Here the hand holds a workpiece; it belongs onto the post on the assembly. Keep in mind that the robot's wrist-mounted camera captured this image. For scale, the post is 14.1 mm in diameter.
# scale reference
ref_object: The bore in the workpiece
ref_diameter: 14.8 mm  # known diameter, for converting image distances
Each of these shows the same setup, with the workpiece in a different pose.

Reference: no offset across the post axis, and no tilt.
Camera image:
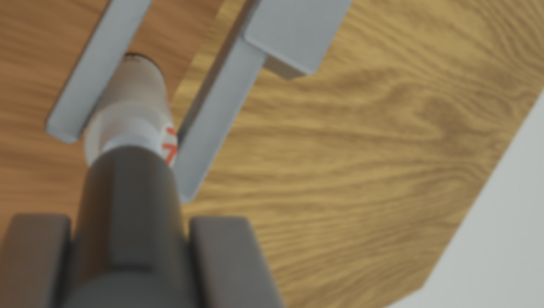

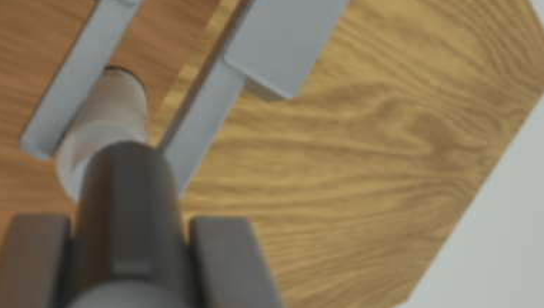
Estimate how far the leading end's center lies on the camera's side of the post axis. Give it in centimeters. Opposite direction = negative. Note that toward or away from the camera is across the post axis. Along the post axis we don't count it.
0.5

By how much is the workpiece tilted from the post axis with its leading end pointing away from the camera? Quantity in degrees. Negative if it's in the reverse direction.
-2

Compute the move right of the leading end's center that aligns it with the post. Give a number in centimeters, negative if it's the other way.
-0.5

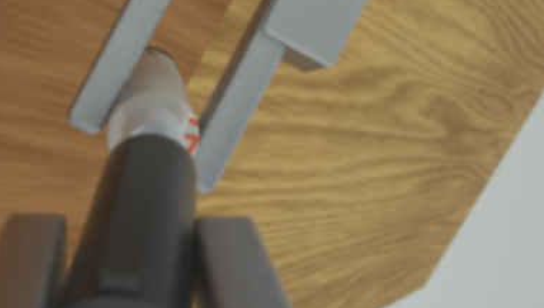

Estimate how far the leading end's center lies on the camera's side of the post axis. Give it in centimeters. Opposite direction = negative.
0.1

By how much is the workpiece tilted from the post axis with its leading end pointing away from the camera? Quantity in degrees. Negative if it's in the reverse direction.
-5

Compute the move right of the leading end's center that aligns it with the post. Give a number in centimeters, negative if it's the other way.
0.1

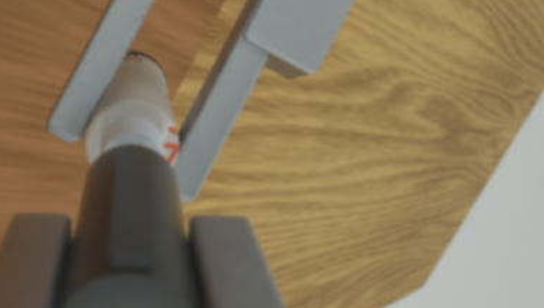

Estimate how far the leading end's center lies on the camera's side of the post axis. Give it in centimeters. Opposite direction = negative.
0.0

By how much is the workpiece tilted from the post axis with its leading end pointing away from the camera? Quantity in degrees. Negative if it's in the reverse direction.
0

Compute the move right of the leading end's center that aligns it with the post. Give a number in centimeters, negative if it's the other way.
0.0

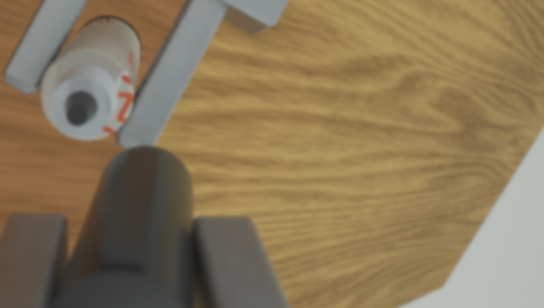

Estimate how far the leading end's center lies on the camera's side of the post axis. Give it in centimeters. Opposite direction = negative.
-0.8

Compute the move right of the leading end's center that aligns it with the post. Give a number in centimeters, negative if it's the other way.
-1.6

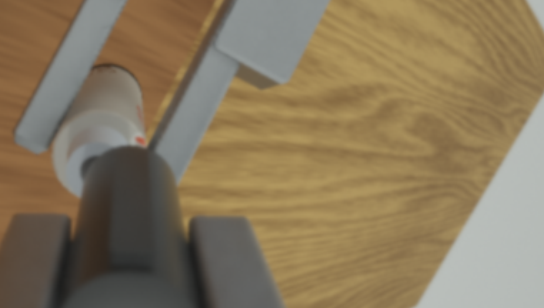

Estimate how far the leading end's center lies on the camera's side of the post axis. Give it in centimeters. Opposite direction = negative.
0.1

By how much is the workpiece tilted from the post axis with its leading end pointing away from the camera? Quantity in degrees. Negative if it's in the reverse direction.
-1

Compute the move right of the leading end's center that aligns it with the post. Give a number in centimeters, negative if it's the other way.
-0.7

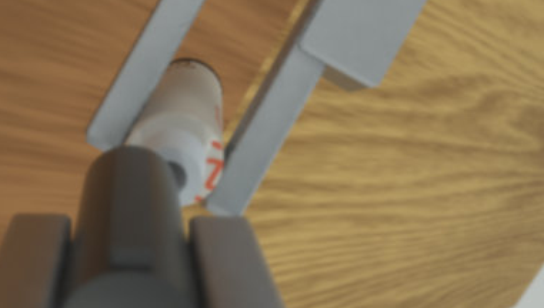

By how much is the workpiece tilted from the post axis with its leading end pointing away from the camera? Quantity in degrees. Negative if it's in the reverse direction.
2

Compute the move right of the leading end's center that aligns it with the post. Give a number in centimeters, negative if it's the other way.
0.7

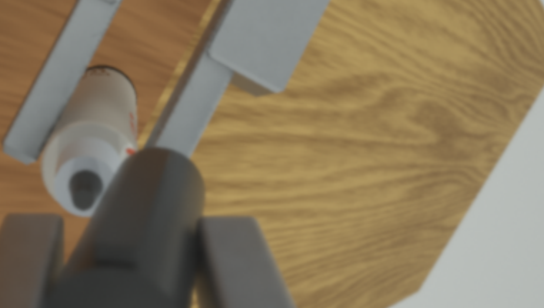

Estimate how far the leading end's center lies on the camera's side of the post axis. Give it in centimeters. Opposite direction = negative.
0.3

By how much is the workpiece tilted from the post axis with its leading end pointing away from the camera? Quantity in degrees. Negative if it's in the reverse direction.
0

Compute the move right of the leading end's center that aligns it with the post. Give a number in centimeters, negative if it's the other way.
-1.4
